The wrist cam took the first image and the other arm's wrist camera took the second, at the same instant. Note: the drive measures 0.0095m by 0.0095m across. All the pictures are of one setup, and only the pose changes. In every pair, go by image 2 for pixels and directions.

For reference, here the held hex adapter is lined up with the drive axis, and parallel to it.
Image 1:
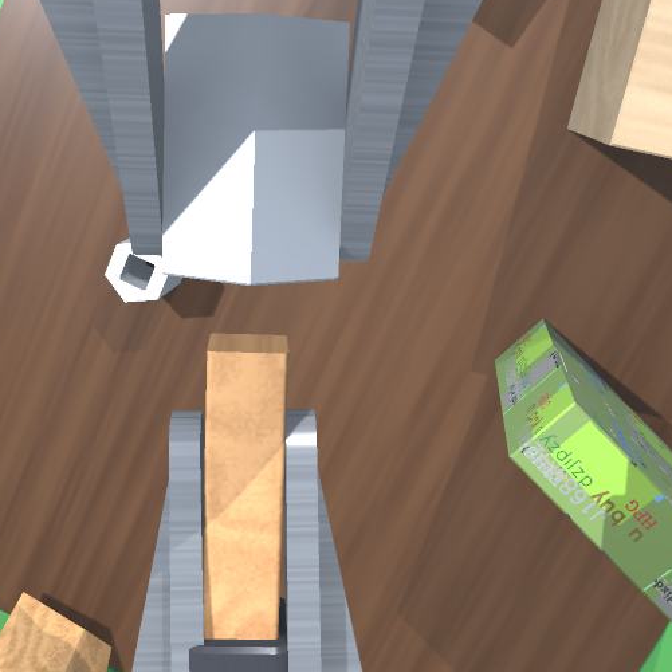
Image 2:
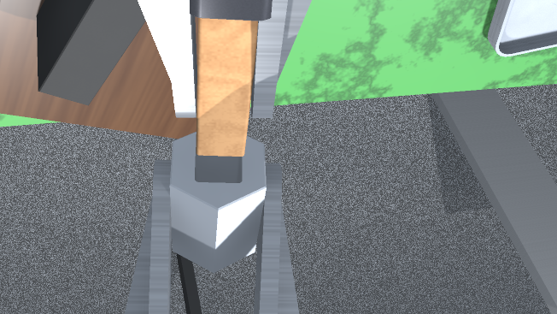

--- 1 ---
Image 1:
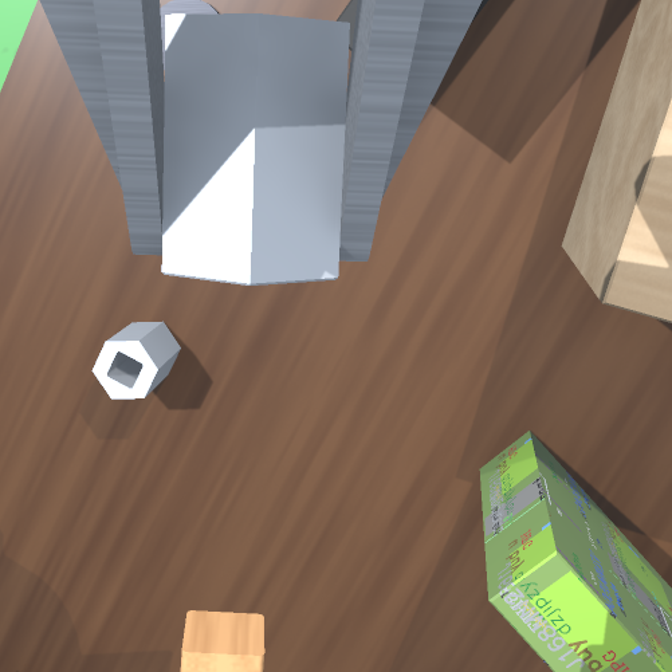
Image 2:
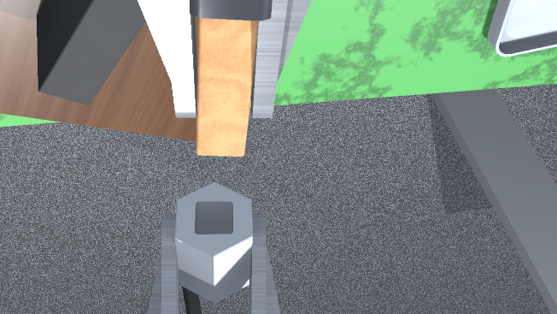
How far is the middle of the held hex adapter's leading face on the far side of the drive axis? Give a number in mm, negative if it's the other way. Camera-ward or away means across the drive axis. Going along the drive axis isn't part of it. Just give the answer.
7.0
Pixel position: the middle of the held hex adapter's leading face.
[214, 217]
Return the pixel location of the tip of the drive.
[220, 136]
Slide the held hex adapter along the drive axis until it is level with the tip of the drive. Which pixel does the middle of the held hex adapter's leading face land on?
[221, 110]

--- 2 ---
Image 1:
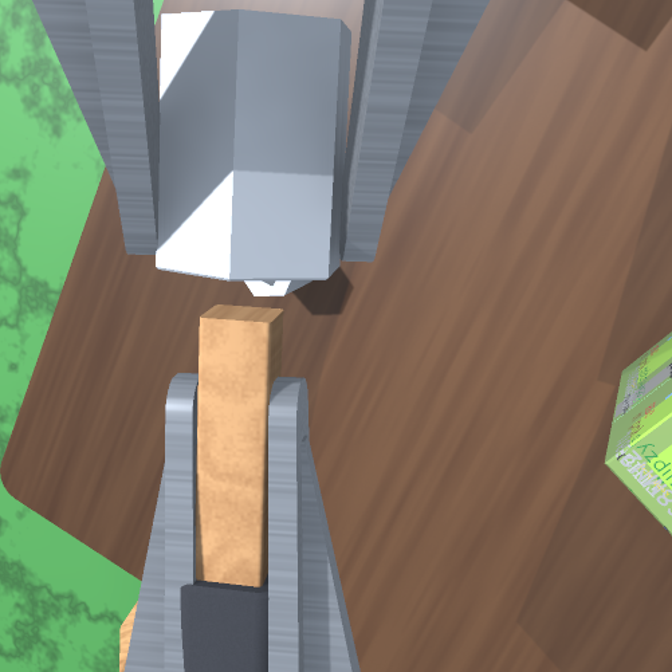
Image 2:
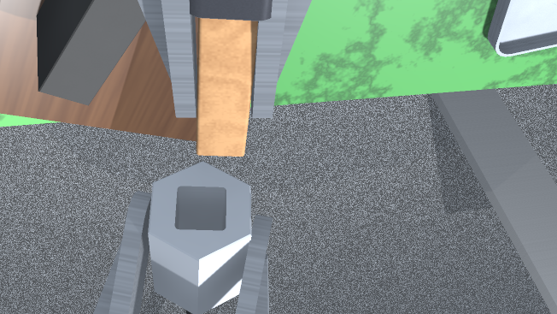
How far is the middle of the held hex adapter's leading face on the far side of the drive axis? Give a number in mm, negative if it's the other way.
-11.9
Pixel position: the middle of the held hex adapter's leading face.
[201, 207]
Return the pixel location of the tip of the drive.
[220, 136]
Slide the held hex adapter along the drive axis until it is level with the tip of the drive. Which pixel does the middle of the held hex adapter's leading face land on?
[201, 185]
